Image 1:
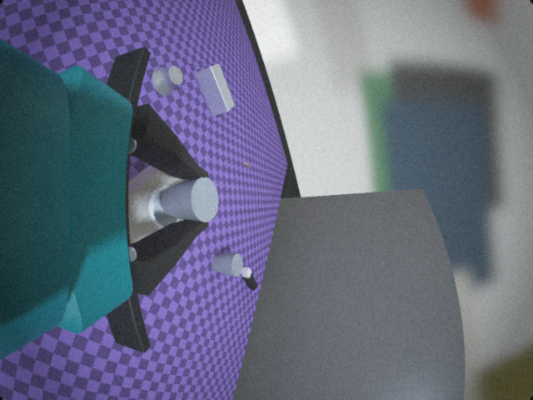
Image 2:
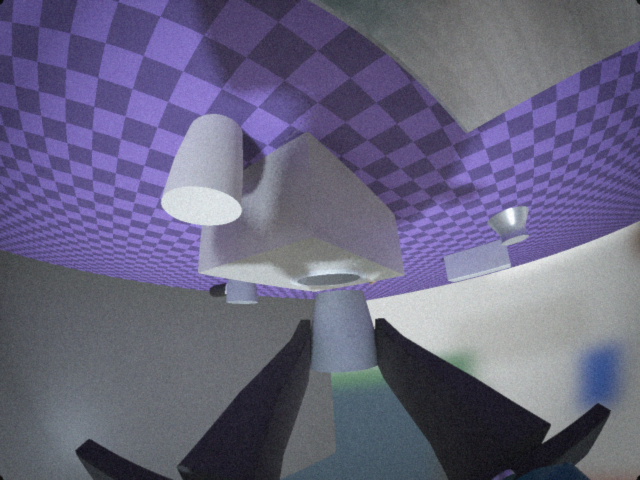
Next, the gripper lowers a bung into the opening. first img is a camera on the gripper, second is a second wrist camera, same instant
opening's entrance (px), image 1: (166, 208)
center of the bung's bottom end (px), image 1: (172, 201)
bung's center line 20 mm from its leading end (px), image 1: (190, 200)
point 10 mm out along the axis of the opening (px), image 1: (175, 207)
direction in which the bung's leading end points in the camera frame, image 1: [-0.93, 0.05, 0.36]
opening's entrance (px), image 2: (328, 280)
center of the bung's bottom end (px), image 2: (340, 294)
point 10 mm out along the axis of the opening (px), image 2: (330, 300)
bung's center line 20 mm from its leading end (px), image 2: (342, 335)
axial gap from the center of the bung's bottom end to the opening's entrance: 7.1 mm
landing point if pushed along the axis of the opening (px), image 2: (338, 279)
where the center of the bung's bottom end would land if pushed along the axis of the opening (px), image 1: (166, 202)
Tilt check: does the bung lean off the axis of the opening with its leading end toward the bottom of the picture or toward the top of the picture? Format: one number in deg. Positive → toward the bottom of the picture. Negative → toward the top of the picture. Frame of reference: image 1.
-1
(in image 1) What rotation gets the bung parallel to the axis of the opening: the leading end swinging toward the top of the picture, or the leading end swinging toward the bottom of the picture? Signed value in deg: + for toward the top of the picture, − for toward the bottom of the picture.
-1
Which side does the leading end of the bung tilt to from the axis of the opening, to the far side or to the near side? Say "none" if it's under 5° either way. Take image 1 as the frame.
none
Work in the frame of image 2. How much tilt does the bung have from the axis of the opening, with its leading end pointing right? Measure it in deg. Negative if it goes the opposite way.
1
